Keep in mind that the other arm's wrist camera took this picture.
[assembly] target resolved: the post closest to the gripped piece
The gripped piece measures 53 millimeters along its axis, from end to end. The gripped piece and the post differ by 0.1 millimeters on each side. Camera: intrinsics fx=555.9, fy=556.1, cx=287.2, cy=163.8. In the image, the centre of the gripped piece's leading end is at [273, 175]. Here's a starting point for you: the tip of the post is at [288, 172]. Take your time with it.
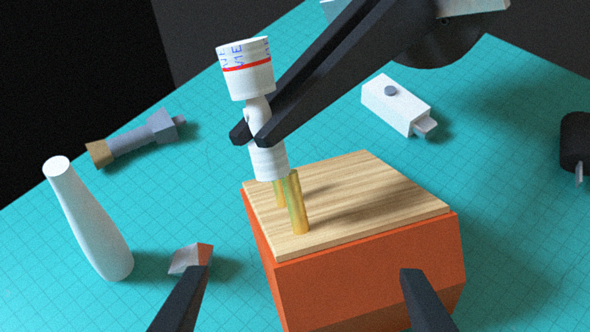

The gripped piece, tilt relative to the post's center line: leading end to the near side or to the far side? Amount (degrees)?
Far side, 1 deg
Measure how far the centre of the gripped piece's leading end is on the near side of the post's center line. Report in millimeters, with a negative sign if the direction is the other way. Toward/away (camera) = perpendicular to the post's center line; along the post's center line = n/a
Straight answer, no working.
11
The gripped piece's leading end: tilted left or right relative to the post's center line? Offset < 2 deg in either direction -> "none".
none
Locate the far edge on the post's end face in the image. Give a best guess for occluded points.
[287, 169]
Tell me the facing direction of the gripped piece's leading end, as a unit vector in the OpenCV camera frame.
[0.21, 0.93, 0.31]
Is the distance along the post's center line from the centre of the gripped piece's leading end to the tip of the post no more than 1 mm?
No
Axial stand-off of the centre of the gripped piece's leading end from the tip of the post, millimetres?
4 mm
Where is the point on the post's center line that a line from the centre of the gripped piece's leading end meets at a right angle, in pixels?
[286, 164]
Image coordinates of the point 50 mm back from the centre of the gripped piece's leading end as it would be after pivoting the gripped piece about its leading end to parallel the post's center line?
[244, 48]
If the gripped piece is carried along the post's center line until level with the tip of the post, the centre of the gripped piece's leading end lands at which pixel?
[275, 183]
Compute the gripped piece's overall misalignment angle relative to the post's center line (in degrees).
1 deg
